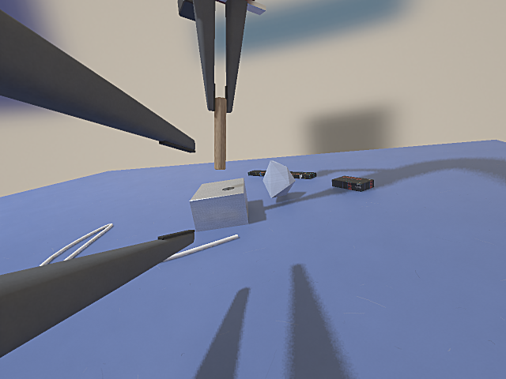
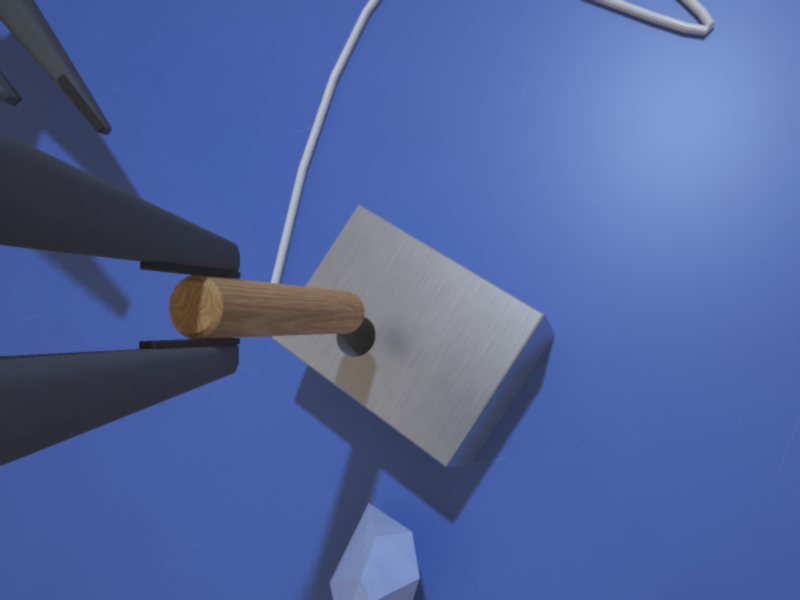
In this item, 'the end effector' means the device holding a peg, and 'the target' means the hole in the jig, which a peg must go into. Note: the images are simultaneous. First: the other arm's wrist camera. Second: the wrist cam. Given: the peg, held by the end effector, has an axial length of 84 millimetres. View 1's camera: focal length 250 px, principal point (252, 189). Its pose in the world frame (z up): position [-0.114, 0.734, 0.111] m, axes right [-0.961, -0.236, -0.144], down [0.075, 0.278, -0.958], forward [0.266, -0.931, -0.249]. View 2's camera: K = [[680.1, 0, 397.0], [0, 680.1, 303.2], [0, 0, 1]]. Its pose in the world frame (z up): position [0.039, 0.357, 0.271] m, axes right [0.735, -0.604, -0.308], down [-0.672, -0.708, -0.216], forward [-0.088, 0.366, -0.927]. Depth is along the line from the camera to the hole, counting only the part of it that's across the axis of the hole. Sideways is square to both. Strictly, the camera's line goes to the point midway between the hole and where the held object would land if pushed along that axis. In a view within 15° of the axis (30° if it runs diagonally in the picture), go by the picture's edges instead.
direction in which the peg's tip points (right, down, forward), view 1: [-0.03, 0.99, 0.16]
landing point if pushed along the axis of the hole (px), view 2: (371, 326)
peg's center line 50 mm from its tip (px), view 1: (220, 127)
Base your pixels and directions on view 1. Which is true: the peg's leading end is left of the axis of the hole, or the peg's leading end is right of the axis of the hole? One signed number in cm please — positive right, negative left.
-0.6
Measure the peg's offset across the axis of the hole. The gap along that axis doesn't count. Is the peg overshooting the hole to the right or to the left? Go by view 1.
left
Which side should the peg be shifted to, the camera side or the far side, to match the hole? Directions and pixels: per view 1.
The camera side, 4 mm.
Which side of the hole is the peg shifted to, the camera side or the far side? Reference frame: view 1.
The far side, 4 mm.
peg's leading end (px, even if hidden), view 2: (346, 312)
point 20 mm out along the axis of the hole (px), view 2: (334, 326)
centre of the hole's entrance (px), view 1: (228, 188)
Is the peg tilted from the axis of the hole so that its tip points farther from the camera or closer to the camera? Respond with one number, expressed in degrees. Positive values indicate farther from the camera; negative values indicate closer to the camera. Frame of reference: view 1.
-4
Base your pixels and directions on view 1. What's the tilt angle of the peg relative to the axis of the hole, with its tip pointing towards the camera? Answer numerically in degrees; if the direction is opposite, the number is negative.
4
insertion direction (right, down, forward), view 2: [0.31, 0.22, 0.93]
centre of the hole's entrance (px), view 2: (355, 336)
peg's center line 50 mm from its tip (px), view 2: (270, 309)
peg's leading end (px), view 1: (220, 169)
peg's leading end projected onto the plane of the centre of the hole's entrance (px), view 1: (223, 188)
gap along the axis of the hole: 2.5 cm
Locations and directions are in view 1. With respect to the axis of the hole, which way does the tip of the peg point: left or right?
left
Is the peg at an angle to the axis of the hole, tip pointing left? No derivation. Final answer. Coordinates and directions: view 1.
yes
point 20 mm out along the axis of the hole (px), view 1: (225, 173)
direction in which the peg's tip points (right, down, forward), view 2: [0.33, 0.03, 0.94]
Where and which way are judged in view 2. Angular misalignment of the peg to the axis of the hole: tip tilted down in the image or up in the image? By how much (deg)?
up, 10°
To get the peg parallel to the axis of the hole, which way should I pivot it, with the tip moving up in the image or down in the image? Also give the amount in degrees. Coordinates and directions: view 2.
down, 10°
